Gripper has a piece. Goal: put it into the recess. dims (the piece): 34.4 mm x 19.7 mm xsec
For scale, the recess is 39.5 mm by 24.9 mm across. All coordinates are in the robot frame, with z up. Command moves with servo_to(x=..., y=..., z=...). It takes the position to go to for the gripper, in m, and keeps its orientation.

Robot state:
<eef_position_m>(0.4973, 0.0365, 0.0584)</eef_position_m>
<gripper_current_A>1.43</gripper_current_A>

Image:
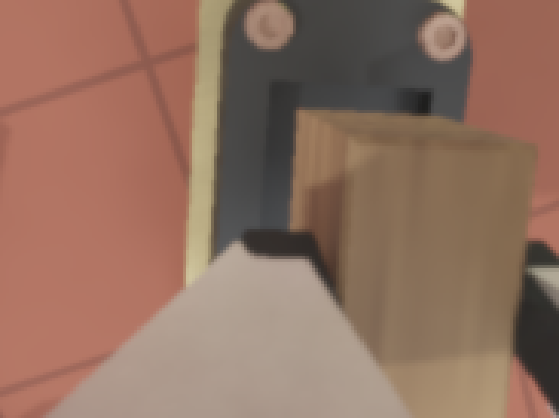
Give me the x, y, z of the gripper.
(0.4973, 0.0365, 0.0584)

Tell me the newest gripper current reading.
1.43 A
